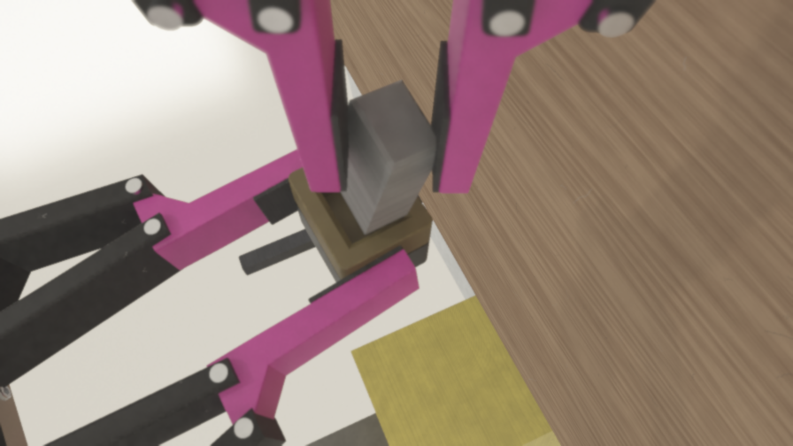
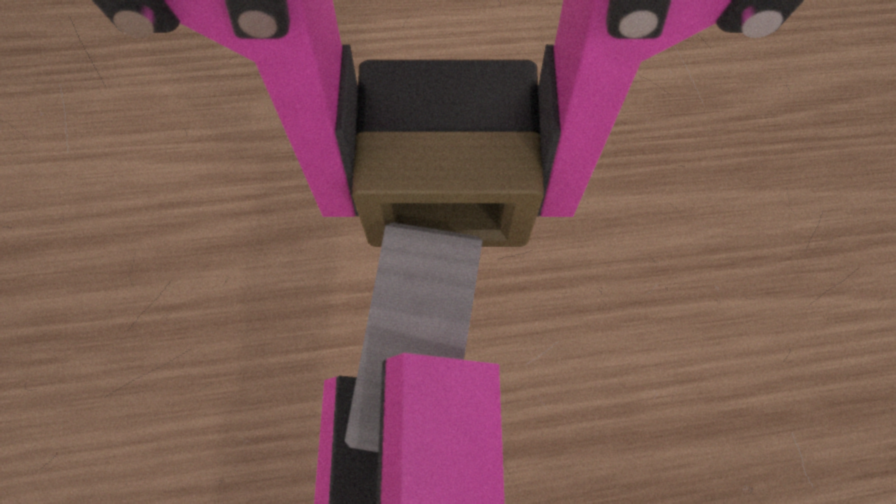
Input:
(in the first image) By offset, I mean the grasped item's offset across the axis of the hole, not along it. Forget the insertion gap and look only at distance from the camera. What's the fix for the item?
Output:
Move it away from the camera.
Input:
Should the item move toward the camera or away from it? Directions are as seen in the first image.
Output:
away
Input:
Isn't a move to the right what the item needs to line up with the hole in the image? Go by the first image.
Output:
No
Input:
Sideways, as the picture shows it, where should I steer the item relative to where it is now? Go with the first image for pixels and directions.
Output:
Further left
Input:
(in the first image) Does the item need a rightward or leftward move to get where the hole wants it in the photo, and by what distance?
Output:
Leftward, 2.7 mm
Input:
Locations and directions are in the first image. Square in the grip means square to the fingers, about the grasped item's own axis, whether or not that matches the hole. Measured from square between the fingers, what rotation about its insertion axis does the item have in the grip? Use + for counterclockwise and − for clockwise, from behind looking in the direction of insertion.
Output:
30.4°
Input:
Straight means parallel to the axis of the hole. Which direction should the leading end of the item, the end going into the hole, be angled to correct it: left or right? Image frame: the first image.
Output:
right
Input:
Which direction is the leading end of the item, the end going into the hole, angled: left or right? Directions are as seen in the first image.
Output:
left
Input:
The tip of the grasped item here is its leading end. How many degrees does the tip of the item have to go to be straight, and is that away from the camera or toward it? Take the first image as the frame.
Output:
5.7°, toward the camera
